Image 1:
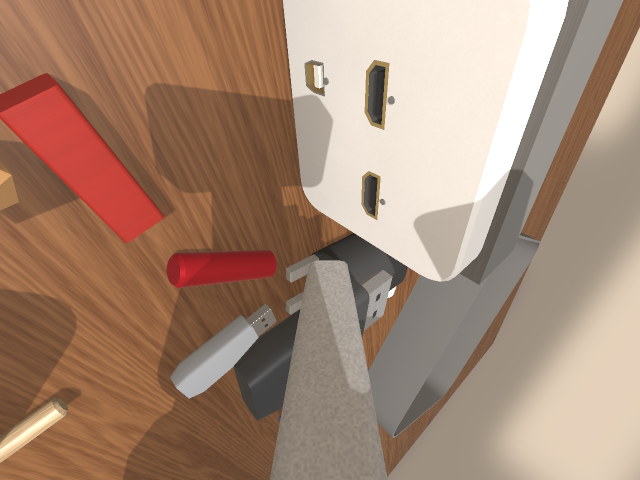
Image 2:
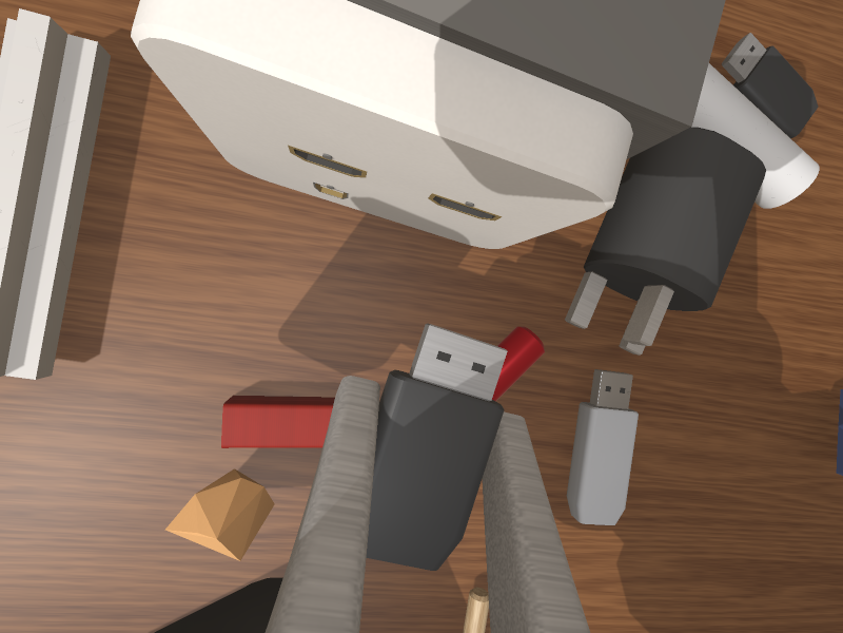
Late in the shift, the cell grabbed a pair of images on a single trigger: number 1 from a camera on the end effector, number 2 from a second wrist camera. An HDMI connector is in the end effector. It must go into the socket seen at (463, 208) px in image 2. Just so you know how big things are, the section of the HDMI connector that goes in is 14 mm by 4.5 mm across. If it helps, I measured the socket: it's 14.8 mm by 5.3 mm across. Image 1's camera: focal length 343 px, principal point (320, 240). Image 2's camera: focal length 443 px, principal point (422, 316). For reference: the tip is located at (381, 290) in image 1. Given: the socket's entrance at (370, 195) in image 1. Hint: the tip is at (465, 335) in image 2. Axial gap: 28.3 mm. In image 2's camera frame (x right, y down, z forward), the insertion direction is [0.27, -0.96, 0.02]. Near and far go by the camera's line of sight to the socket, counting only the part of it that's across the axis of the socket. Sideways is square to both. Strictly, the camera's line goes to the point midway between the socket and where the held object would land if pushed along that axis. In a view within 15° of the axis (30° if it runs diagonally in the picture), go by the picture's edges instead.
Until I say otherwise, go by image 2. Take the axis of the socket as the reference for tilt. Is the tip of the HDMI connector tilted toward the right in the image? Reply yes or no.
yes
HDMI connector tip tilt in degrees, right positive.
3
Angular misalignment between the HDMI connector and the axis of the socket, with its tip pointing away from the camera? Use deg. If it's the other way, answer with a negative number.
1
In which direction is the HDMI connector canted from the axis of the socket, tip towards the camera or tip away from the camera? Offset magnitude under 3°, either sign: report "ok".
ok
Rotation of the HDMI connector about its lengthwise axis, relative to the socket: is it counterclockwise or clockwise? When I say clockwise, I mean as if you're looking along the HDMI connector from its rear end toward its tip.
clockwise
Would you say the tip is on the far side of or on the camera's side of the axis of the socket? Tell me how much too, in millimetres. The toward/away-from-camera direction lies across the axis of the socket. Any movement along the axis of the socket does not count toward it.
camera's side, 28.0 mm
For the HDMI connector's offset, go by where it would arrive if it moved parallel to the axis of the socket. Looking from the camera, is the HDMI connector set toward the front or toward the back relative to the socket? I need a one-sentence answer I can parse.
It is set toward the front.
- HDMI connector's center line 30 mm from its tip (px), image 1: (279, 368)
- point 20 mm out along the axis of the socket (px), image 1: (325, 222)
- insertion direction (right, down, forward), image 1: [0.74, -0.47, 0.48]
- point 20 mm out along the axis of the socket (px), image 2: (440, 291)
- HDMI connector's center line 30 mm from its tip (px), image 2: (408, 509)
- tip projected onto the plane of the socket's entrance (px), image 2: (509, 172)
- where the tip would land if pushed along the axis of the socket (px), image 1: (448, 235)
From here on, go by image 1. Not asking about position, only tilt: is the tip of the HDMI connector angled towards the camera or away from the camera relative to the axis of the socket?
away
